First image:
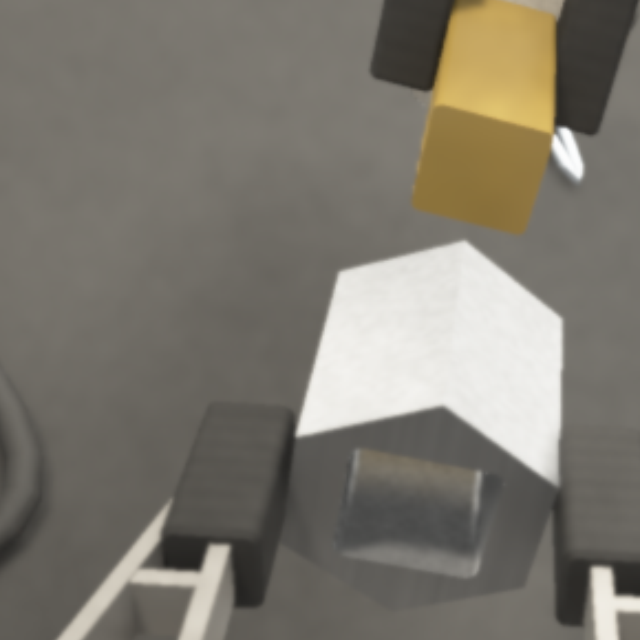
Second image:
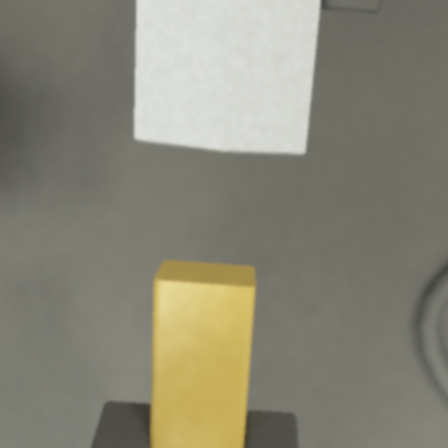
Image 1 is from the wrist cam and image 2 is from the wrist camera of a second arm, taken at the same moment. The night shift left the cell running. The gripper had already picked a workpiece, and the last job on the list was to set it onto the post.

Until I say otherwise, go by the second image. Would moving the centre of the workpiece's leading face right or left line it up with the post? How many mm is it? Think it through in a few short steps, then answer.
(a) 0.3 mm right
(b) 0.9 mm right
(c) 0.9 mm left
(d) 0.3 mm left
Leading end at (220, 144), post at (207, 272)
Gap along the axis ≈ 15.4 mm
Pushed straight on, it lands at (214, 255)
Its miss has a component of 6.5 px right
Scale that way ≈ 7.22 px/mm
Offset = 6.5 / 7.22 = 0.9 mm
Answer: c
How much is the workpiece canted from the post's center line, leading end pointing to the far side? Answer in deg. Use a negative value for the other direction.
1
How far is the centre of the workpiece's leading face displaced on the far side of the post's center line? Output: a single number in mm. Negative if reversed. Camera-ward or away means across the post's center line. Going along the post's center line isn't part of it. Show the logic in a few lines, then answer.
The second image: leading end at (220, 144), post at (207, 272)
The first image: leading end at (440, 345), post at (481, 172)
Let g be the gap along the axis, d the offset away from the second image's camera, and s the offset to the right in the second image
s ≈ 0.9 mm
In the second image it looks 17.6 mm out along the axis: 0.98 g + 0.22 d = 17.6
In the first image it looks 17.5 mm out along the axis: 0.49 g + 0.86 d - 0.09 s = 17.5
Solving: g = 15.3 mm, d = 11.7 mm
Answer: 11.7
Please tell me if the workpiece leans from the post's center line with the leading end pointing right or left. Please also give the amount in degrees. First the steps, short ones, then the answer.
Leading end at (220, 144)
10 mm back along its center line: (225, 65)
If it were straight, that would be at (224, 65)
The difference has a component of 0.4 px right
At about 7.52 px/mm, that's 0.4 / 7.52 = 0.1 mm
Its back end leans asin(0.1 / 10) = 1° that way, so its leading end points left
Answer: Left, 1 degree
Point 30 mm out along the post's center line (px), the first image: (461, 345)
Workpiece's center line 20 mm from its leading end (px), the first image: (421, 478)
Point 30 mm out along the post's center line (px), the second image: (219, 18)
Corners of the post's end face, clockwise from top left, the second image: (163, 259), (254, 266), (255, 287), (153, 280)
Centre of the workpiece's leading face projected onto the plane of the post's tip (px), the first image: (451, 260)
